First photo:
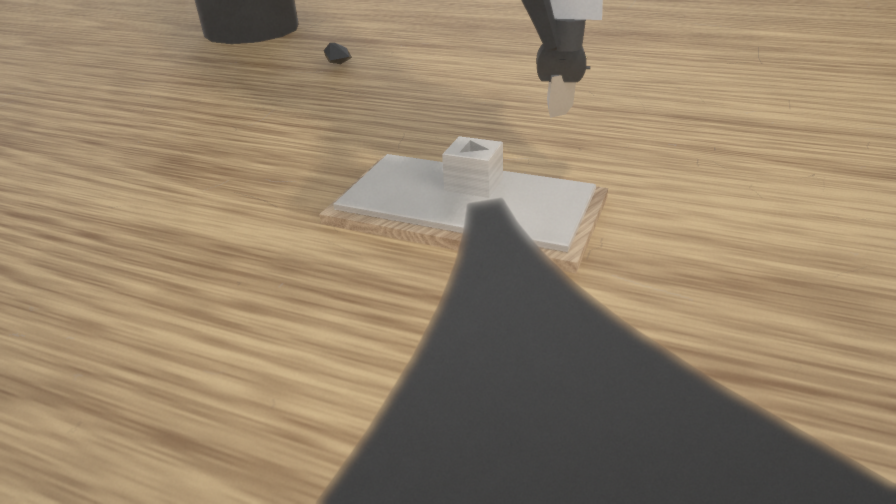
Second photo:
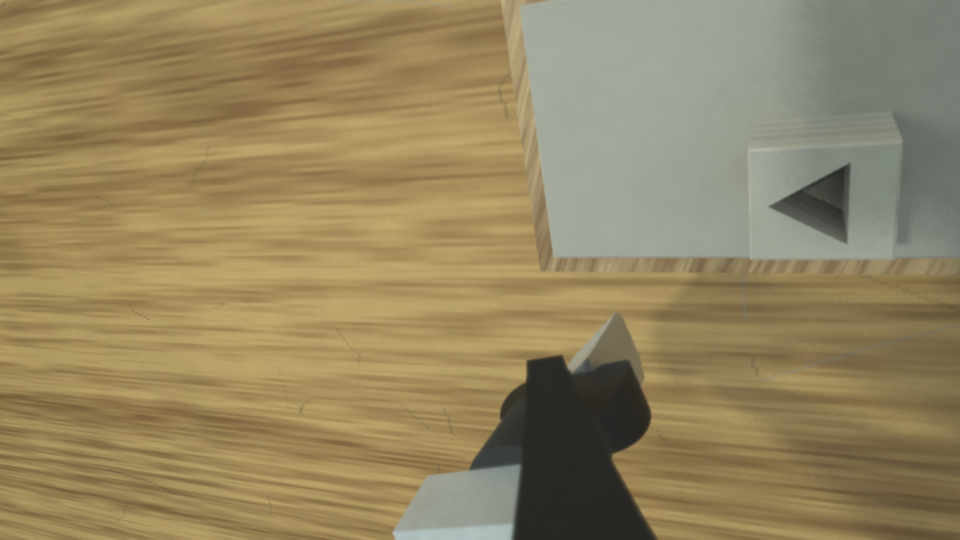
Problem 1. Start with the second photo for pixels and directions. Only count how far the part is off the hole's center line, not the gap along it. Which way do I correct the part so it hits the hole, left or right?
right
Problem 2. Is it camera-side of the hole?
No.
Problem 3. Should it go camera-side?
Yes.
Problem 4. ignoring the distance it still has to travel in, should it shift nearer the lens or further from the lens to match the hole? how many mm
nearer the lens, 24 mm
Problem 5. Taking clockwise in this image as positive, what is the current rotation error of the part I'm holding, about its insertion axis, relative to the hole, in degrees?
-18°
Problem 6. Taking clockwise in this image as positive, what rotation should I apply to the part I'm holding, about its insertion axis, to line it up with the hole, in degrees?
+18°
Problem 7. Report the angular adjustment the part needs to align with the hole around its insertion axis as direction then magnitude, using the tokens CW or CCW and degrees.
CW 18
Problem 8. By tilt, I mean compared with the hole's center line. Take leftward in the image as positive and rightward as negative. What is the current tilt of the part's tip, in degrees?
-4°
